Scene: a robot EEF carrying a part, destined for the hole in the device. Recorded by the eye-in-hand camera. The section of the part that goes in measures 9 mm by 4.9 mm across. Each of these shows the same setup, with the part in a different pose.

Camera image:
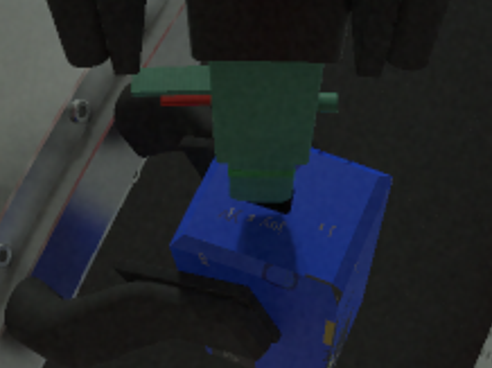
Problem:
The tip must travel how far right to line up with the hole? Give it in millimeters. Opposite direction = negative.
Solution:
0.8

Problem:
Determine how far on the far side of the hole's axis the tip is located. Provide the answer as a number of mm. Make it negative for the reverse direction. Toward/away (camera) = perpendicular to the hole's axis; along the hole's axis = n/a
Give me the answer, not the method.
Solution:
-1.2

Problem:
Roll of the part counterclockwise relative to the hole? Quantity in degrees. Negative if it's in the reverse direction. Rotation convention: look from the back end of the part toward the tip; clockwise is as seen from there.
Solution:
22
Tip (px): [260, 190]
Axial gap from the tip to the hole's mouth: 2.7 mm

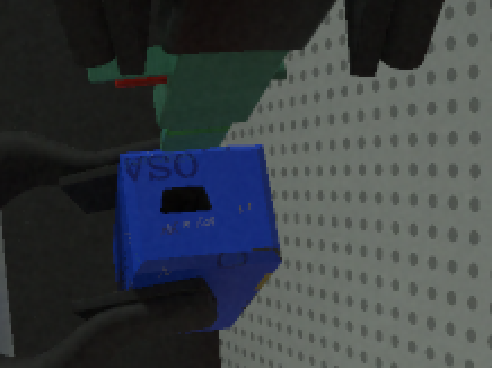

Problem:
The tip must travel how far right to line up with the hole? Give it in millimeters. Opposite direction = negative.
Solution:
2.4

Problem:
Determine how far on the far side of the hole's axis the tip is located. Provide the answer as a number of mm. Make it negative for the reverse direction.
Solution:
-0.8

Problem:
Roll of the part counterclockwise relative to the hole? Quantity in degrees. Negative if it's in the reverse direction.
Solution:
2
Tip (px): [187, 139]
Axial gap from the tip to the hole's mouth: 24.6 mm

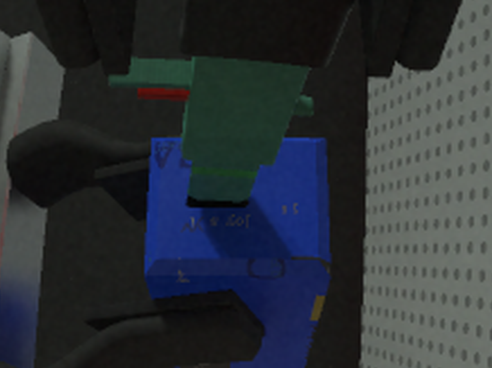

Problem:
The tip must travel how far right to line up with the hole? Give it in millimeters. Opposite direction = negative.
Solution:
0.0

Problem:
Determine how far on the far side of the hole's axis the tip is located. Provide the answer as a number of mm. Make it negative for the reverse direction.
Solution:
0.0

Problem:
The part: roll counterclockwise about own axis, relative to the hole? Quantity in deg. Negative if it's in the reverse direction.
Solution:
0
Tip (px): [217, 189]
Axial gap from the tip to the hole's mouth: 0.9 mm

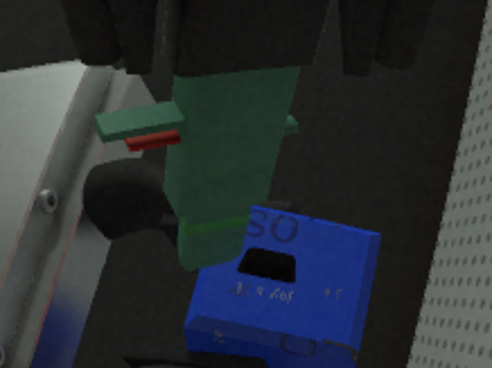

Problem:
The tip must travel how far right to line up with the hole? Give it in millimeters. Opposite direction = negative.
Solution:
9.4

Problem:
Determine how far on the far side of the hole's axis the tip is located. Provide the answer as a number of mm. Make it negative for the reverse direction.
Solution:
-4.9

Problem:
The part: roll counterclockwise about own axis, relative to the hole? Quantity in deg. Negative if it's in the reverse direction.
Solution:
34
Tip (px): [205, 256]
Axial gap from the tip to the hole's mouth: 11.1 mm

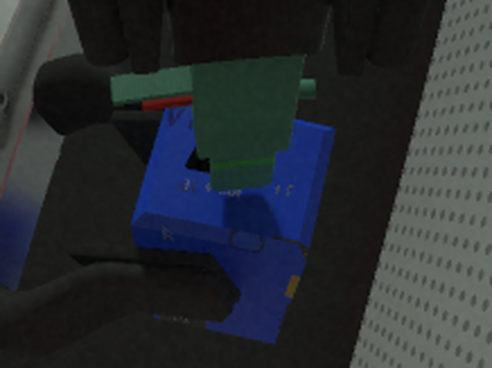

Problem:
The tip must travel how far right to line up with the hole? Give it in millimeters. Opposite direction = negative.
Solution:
-3.4

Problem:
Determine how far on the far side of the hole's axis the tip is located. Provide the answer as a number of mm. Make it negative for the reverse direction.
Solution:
-4.1

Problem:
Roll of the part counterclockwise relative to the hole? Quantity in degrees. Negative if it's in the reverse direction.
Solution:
20
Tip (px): [239, 178]
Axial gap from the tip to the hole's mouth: 2.2 mm

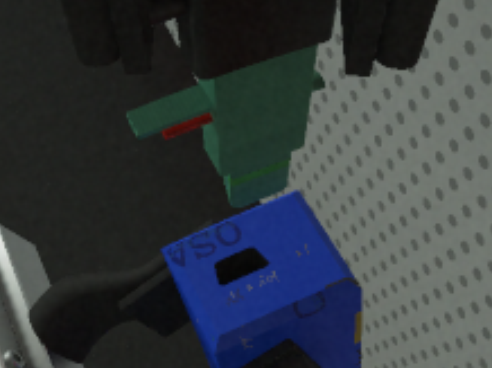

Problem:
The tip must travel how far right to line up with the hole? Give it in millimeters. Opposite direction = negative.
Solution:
-4.8

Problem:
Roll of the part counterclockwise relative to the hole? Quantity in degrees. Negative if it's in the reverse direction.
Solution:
0
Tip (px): [253, 190]
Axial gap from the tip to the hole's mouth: 19.0 mm

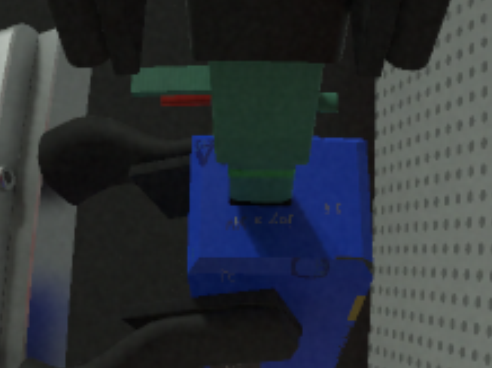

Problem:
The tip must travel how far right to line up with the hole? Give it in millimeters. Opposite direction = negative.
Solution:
0.0

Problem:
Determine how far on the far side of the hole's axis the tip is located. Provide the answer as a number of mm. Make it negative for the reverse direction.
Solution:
0.0

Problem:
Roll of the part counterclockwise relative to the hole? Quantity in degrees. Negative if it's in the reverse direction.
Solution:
0
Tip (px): [260, 190]
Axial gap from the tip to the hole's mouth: 0.1 mm
